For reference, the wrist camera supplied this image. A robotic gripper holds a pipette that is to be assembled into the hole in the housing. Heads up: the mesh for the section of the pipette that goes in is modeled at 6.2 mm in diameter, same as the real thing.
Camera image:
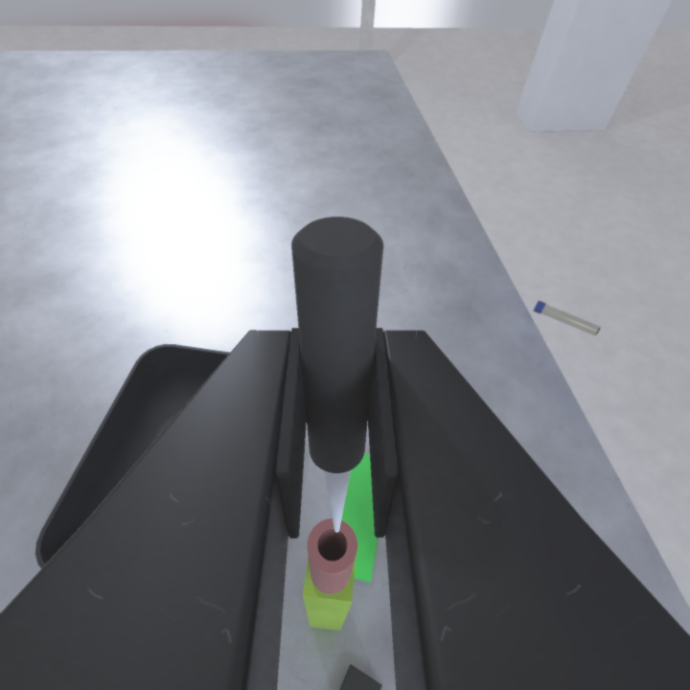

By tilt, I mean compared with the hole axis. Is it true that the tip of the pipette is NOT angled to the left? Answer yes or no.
yes
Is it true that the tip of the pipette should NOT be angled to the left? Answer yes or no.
no
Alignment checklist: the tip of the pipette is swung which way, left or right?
right
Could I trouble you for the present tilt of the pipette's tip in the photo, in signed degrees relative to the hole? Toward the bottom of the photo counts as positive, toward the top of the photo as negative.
+7°
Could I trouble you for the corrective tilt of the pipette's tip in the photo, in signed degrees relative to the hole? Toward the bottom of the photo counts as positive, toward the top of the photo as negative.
-7°
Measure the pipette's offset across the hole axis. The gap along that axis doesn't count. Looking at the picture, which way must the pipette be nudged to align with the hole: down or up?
Up
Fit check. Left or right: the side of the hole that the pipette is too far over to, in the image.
Right
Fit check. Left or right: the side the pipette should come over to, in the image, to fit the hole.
Left
